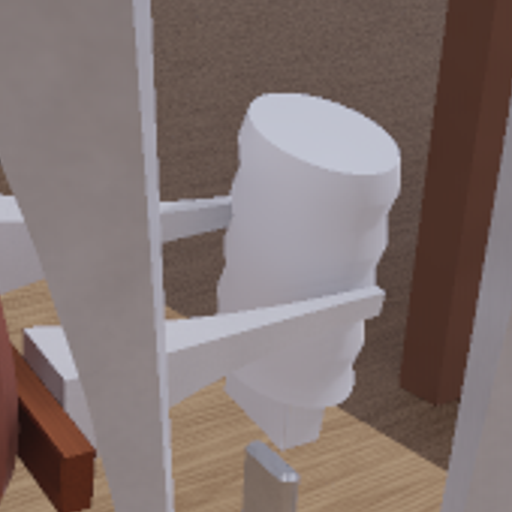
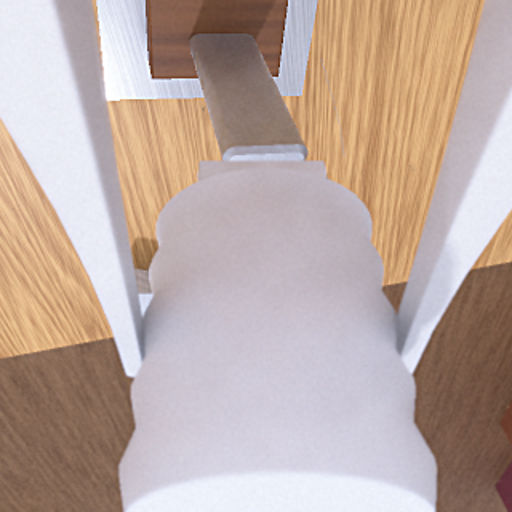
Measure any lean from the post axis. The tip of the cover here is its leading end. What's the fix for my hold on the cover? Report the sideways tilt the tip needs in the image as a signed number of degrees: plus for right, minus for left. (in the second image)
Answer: -9°

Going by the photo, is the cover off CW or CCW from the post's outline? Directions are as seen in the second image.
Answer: It's off 4° CCW.

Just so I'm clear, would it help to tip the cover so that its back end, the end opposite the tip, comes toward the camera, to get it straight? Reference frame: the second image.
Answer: No

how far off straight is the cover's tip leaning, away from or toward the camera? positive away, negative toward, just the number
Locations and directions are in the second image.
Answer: +4°

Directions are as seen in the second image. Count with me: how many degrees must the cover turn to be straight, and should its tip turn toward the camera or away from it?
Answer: 4 degrees, toward the camera.

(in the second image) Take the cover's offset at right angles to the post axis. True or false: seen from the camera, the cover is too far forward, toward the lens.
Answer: True

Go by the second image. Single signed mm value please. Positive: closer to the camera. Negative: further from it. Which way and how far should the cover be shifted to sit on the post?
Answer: -6.4

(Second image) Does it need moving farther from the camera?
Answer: Yes.

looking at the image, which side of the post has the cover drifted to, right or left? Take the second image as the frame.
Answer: left

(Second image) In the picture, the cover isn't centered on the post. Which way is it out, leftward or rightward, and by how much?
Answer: Leftward, 2.9 mm

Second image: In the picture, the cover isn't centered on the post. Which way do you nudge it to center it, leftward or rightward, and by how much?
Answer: Rightward, 2.9 mm
